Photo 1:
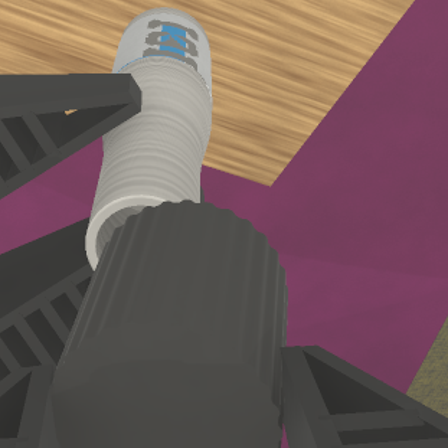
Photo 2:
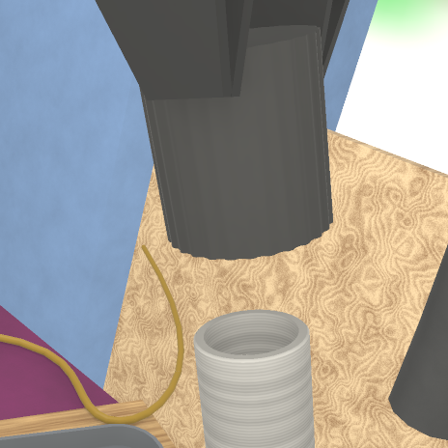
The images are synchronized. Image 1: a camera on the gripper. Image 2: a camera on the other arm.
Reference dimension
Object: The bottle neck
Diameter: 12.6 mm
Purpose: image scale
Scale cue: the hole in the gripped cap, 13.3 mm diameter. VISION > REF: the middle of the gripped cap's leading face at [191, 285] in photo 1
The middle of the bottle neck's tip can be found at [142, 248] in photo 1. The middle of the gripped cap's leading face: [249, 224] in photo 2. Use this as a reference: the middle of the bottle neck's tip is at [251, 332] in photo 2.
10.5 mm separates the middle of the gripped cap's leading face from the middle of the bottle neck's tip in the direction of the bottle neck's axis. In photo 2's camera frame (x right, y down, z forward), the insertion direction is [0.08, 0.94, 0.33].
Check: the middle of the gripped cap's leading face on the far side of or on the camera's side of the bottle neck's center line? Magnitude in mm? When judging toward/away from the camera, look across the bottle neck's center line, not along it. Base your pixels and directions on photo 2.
Far side, 6 mm
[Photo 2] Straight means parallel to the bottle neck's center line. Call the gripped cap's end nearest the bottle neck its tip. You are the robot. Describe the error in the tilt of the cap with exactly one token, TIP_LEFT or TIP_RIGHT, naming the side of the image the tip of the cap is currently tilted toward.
TIP_RIGHT
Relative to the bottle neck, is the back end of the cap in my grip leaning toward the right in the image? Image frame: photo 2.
No
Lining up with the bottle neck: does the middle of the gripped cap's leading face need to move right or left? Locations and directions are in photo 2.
Left
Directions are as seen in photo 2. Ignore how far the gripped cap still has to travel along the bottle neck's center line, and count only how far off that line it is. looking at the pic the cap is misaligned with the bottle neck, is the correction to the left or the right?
to the left
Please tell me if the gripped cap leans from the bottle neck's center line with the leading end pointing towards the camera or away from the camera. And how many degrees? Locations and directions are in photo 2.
Away, 6°
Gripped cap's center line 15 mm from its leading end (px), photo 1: [170, 385]
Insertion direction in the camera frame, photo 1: [0.10, -0.30, 0.95]
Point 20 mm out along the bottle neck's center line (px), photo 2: [236, 147]
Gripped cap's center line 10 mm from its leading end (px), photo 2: [238, 136]
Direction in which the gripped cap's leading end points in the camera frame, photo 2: [0.13, 0.90, 0.42]
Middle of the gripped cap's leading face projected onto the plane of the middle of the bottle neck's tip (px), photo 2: [256, 310]
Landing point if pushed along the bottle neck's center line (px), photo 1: [192, 231]
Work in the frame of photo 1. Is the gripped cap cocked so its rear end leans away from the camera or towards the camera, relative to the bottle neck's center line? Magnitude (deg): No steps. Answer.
Away, 1°
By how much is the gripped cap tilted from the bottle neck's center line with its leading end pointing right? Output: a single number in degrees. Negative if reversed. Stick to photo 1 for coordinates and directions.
6
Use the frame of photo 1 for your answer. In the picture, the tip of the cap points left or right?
right
